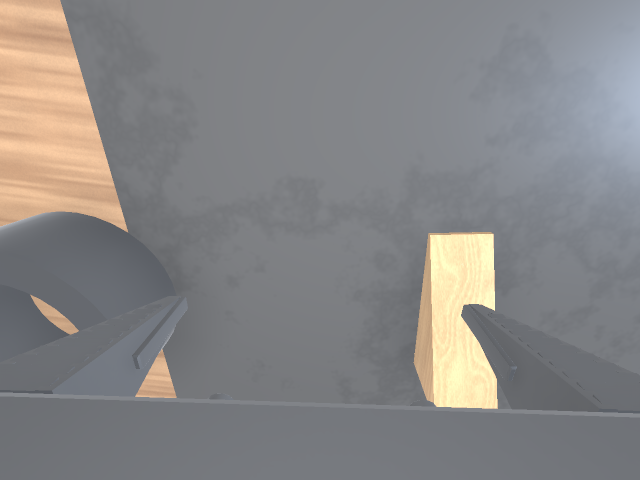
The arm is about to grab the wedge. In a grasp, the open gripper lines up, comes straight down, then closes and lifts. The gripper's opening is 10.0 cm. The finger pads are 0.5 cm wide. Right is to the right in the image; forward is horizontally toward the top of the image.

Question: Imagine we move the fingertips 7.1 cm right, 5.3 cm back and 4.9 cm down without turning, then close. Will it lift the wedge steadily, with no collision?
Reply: Yes

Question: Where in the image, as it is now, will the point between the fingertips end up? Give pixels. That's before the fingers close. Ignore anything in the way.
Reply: (445, 335)

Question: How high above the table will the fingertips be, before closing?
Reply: 1.2 cm
